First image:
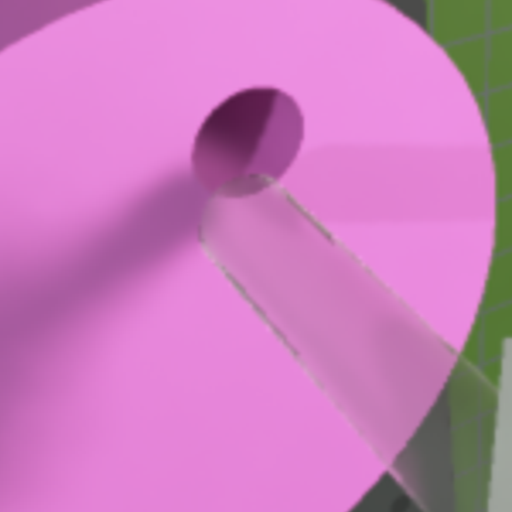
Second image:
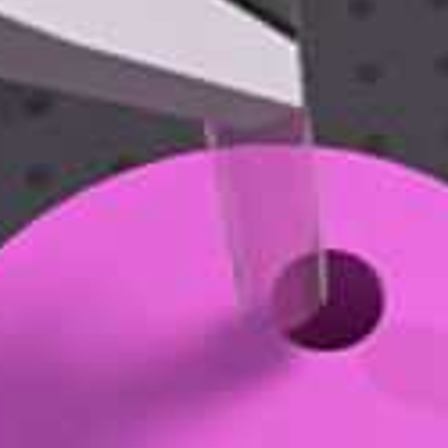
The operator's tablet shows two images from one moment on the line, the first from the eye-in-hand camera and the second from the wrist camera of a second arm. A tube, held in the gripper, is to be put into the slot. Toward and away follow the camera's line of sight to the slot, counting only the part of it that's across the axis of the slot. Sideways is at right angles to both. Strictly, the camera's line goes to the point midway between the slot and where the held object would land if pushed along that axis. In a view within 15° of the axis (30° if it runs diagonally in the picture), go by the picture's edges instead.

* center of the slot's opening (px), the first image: [249, 142]
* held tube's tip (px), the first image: [241, 216]
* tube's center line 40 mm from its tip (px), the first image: [442, 428]
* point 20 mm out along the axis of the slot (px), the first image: [327, 235]
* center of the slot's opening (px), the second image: [328, 300]
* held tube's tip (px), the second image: [282, 293]
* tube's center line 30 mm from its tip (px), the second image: [259, 132]
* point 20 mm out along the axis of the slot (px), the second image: [313, 218]
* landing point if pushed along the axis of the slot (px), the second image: [289, 325]
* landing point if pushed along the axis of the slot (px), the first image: [212, 178]
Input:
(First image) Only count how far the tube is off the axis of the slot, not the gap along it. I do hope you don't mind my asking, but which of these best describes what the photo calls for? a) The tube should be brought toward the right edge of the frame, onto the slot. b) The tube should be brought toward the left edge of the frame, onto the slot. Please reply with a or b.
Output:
a
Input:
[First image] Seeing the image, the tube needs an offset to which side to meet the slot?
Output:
The right
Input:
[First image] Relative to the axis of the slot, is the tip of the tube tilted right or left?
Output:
left
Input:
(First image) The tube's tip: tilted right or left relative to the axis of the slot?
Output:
left
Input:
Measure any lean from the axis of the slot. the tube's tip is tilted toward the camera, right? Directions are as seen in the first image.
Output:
no
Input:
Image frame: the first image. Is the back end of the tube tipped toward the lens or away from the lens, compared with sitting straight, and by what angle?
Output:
Toward the lens, 4°
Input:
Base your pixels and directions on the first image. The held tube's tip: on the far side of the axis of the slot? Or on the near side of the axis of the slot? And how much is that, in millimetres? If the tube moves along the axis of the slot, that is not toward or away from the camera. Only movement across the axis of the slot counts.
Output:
far side, 0.5 mm
